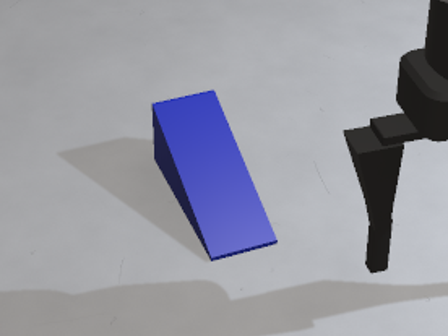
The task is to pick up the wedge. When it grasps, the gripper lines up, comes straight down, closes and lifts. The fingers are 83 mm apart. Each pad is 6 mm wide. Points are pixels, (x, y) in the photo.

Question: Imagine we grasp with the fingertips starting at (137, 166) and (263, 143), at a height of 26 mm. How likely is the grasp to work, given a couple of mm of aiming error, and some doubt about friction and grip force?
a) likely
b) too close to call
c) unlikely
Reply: a
